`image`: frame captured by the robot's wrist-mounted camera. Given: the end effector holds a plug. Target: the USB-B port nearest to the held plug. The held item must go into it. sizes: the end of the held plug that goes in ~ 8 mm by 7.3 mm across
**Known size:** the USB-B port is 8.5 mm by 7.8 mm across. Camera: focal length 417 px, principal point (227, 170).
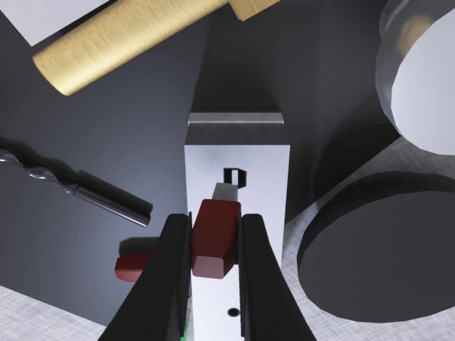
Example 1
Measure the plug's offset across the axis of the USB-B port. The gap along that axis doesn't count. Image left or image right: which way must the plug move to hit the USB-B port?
Image right
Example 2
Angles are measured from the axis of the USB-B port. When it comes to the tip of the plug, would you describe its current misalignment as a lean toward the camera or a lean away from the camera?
Toward
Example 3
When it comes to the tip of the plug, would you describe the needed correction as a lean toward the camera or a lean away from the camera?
Away
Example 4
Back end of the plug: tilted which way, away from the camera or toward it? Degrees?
Away from the camera, 3°
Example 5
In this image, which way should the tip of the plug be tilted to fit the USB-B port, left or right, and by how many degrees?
Left, 9 degrees
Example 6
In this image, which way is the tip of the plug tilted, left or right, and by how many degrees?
Right, 9 degrees
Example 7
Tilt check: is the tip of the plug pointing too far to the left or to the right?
right
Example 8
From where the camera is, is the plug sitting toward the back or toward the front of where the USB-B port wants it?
front
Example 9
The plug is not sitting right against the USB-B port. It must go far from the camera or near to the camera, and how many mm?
Far from the camera, by 1 mm.
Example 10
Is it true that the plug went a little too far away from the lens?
No
